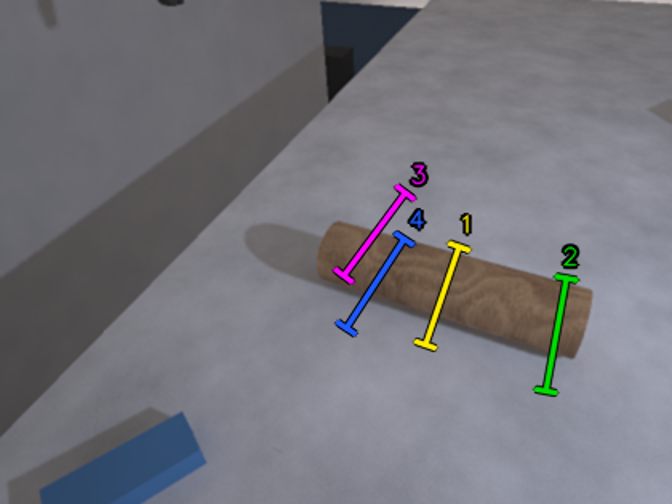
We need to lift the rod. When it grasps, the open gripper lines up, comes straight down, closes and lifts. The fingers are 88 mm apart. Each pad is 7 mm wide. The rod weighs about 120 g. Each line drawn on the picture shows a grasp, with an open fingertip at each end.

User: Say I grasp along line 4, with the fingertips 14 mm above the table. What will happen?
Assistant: It's held firmly, and lifts cleanly.
